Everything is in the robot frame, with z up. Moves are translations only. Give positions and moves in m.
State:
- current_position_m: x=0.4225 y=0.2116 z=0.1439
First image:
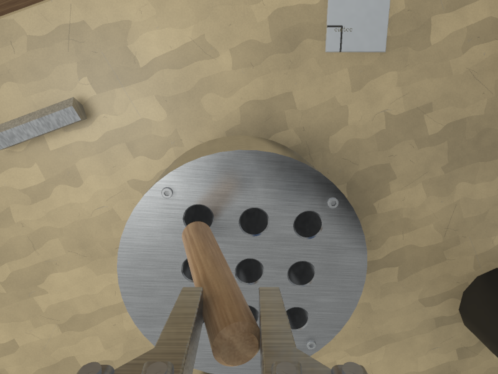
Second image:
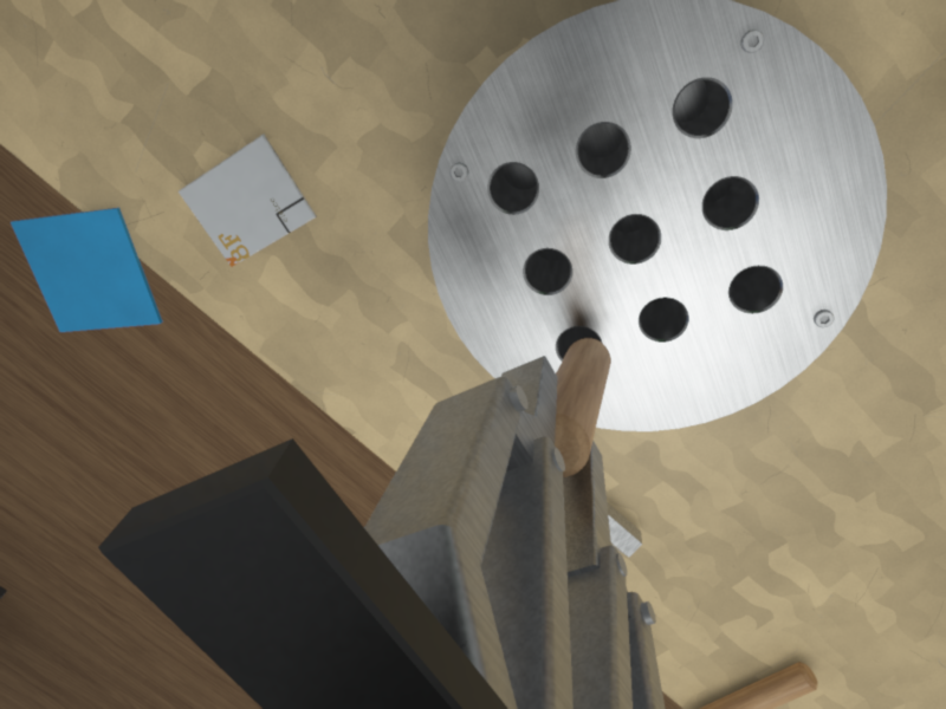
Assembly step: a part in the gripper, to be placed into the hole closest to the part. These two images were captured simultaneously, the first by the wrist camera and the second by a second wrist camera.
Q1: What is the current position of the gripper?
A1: x=0.4225 y=0.2116 z=0.1439

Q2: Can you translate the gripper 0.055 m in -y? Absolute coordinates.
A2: x=0.4225 y=0.1566 z=0.1439
